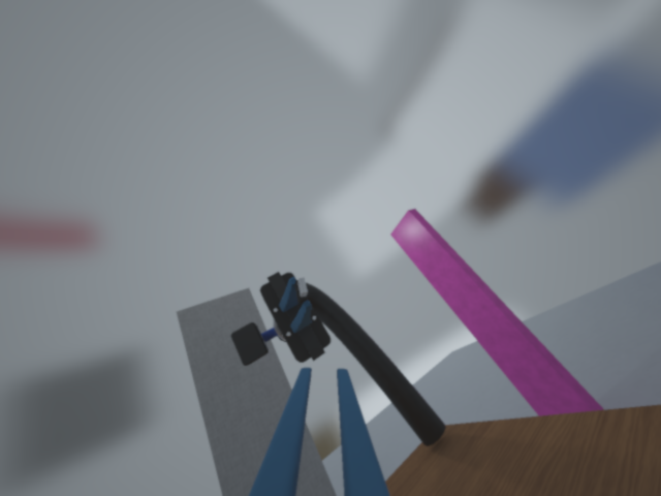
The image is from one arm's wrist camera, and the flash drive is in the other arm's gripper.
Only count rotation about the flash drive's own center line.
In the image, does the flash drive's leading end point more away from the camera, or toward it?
Toward
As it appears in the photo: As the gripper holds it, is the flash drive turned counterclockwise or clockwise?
Clockwise
